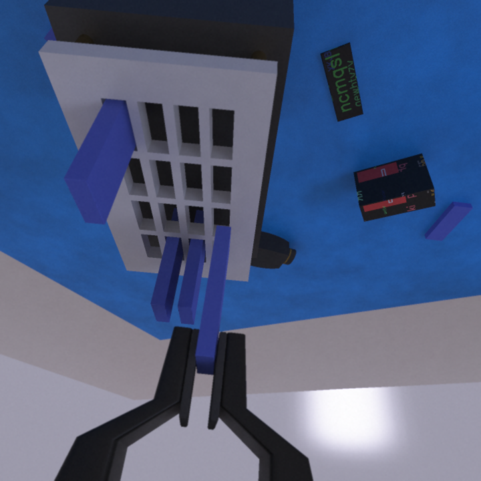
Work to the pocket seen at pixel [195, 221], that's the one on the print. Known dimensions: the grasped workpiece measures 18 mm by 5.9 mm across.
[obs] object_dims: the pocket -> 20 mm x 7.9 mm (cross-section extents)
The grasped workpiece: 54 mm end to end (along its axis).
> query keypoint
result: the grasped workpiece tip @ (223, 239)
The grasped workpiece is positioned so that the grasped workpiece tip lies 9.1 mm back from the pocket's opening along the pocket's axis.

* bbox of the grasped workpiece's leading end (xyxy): [215, 225, 231, 252]
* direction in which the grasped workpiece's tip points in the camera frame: [0.08, -0.78, 0.62]
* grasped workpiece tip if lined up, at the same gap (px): (192, 237)
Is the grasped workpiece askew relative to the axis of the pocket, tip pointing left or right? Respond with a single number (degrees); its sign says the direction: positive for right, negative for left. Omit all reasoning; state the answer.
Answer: 1
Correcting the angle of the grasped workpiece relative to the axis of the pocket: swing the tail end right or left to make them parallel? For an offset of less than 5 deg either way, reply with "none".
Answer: none
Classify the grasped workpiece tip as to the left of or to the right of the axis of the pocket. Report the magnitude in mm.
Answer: right, 13 mm
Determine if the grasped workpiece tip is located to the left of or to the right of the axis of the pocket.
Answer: right
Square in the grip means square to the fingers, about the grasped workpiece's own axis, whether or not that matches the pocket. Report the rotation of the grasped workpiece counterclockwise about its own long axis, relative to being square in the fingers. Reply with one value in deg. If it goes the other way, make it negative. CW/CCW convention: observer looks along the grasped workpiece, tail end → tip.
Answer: 3
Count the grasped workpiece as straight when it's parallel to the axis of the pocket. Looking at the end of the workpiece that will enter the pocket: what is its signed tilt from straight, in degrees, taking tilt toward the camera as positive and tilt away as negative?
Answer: -2°
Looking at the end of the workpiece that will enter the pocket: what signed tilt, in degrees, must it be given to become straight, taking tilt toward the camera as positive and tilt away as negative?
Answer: 2°
